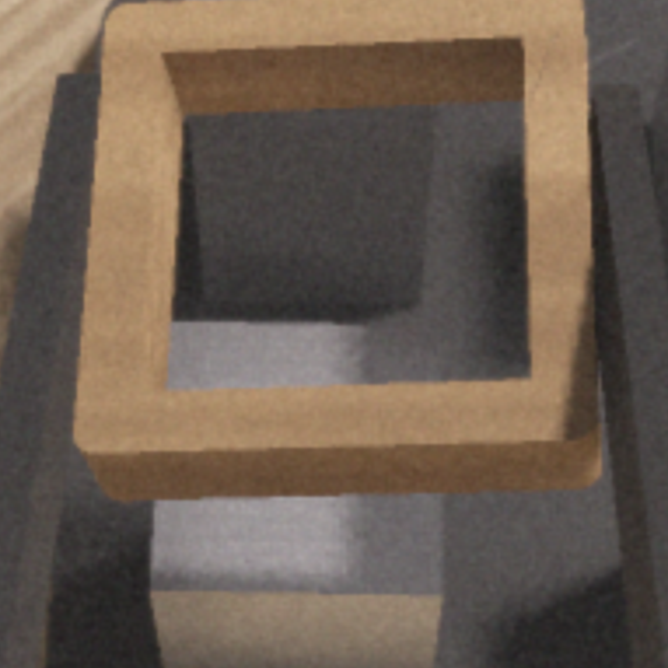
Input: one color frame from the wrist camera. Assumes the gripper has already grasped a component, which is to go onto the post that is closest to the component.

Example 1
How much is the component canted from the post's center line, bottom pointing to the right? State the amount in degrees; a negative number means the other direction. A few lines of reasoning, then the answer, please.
Bottom at (352, 266)
10 mm back along its center line: (336, 204)
If it were straight, that would be at (354, 204)
The difference has a component of 18.1 px to the left
At about 14.38 px/mm, that's 18.1 / 14.38 = 1.3 mm
Its tail end leans asin(1.3 / 10) = 7° that way, so its bottom points to the right
So: 7
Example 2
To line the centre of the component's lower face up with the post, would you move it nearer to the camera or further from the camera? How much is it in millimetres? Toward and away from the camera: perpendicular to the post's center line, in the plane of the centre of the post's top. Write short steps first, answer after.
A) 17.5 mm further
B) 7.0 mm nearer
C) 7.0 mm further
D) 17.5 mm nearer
Bottom at (352, 266), post at (300, 454)
Gap along the axis ≈ 19.2 mm
Pushed straight on, it lands at (349, 370)
Its miss has a component of 83.7 px further from the camera
Scale that way ≈ 11.91 px/mm
Offset = 83.7 / 11.91 = 7.0 mm
So: B
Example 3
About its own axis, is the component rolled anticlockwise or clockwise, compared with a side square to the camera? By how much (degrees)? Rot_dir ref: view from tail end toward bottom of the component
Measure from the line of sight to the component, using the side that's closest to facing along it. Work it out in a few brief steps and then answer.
Across its bottom, its midline runs from (115, 274) to (594, 257)
Square to the camera, that would run from (119, 329) to (584, 203)
So it's rolled about 14° clockwise
So: clockwise, 14°
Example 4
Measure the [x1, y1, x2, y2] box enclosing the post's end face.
[149, 321, 442, 596]
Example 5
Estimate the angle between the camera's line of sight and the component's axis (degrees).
26°
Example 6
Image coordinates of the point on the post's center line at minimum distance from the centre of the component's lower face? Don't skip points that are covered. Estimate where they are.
(298, 355)
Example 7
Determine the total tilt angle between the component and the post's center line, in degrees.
7°
